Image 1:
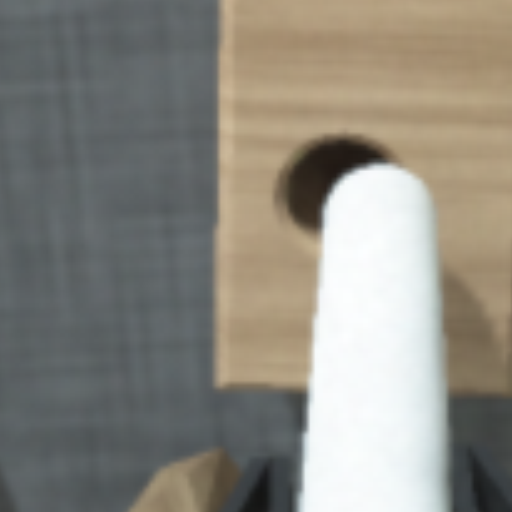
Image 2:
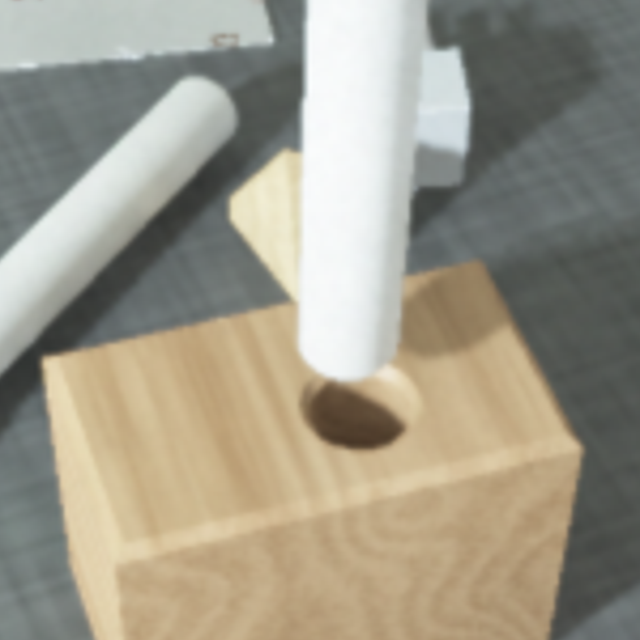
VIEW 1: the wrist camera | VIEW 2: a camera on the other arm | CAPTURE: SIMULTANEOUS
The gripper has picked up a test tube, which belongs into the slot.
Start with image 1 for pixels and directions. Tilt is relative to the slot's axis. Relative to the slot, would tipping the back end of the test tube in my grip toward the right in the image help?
Yes
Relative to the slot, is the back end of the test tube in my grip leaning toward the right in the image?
No
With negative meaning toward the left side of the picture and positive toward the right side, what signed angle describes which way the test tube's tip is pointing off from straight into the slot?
+2°
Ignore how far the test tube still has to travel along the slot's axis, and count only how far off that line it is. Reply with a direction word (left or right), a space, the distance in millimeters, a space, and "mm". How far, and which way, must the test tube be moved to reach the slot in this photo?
left 4.1 mm
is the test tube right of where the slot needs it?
yes
